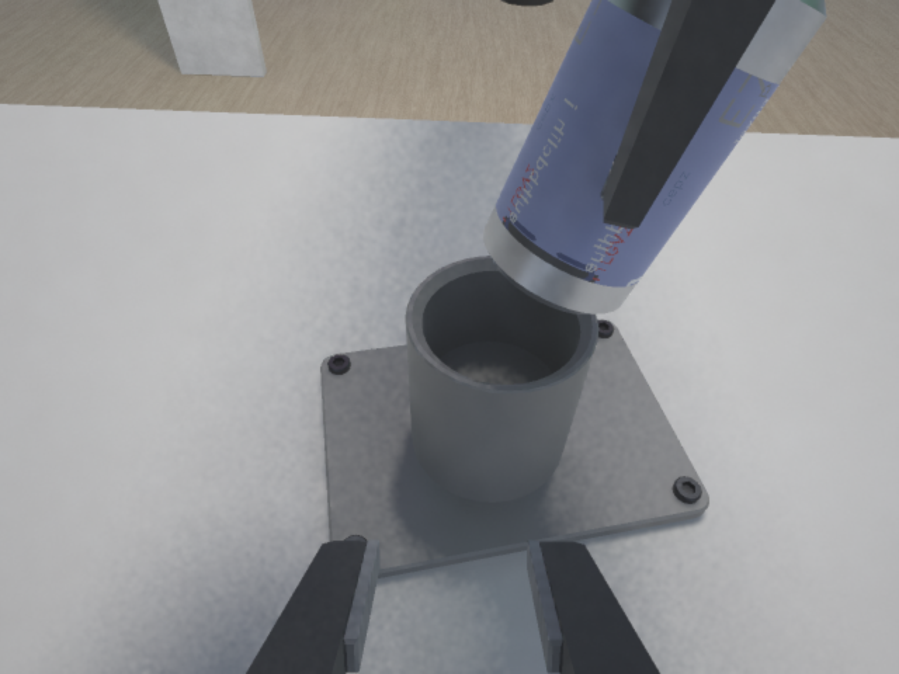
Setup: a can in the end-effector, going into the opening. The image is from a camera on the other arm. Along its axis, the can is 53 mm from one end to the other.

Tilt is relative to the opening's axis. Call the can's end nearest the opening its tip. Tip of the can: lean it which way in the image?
Right
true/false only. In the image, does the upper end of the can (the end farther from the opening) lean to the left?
false
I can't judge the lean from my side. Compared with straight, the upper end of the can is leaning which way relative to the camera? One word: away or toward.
away
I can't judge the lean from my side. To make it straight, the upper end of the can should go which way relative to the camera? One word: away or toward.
toward
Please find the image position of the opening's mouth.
(501, 315)
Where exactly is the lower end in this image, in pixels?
(549, 270)
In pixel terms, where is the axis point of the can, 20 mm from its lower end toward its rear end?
(605, 174)
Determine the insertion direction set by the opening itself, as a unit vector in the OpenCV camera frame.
[-0.02, 0.68, 0.73]
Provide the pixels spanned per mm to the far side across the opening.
3.4
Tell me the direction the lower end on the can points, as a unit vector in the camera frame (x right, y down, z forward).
[-0.36, 0.72, 0.59]
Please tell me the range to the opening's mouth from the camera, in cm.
11.7 cm
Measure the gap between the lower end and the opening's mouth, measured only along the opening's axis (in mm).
13 mm
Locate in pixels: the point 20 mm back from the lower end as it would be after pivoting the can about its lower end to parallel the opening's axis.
(568, 175)
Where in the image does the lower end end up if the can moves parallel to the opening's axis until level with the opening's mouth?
(539, 320)
